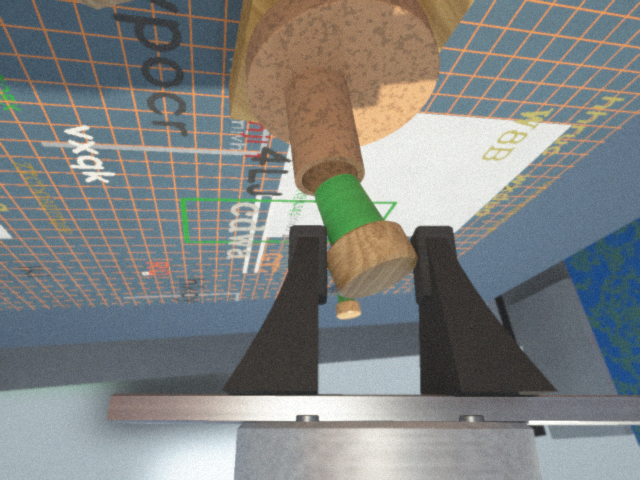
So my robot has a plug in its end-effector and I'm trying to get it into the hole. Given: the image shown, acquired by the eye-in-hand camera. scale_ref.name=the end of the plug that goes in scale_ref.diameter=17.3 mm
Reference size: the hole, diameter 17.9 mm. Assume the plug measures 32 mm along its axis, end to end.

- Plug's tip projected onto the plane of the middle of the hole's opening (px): (334, 179)
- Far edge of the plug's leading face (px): (338, 201)
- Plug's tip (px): (336, 189)

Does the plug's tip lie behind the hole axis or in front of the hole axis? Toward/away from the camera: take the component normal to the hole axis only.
Behind

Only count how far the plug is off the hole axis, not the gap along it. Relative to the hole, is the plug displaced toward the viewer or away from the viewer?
Away from the viewer
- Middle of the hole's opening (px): (330, 178)
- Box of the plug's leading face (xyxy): [314, 173, 357, 204]
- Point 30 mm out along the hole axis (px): (344, 266)
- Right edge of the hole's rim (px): (358, 173)
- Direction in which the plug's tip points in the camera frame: [-0.36, -0.82, 0.44]
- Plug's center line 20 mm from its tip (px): (361, 242)

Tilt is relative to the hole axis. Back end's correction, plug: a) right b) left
b

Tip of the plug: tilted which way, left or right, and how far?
14° to the left
